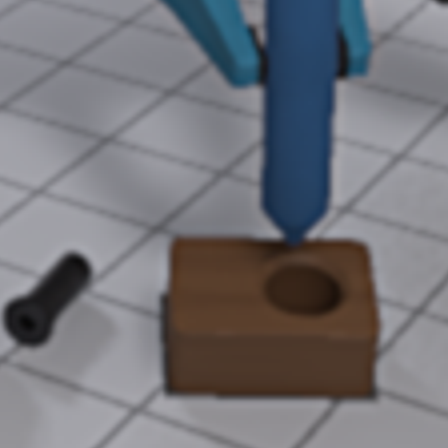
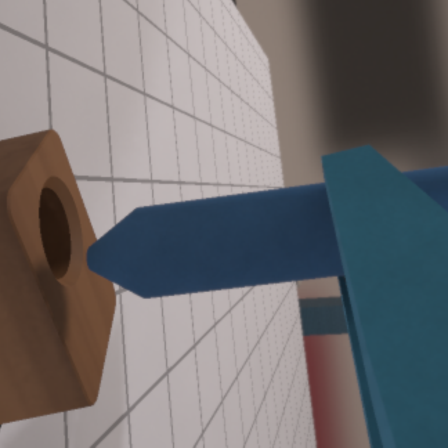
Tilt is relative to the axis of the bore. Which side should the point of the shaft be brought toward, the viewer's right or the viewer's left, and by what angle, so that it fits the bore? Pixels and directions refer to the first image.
The viewer's left, 3.5°
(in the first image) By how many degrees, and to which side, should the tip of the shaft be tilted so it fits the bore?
3.5° to the left
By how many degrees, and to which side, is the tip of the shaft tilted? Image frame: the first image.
3.5° to the right
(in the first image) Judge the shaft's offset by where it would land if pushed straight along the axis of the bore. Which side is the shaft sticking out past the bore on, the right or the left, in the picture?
left
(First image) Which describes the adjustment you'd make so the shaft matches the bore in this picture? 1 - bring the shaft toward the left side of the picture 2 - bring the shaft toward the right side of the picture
2
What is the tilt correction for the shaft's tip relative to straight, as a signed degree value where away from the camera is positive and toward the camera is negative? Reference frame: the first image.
+3.4°
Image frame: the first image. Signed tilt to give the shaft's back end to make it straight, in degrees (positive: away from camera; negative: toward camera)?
-3.4°
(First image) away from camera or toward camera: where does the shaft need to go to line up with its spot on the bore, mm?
toward camera, 8.1 mm
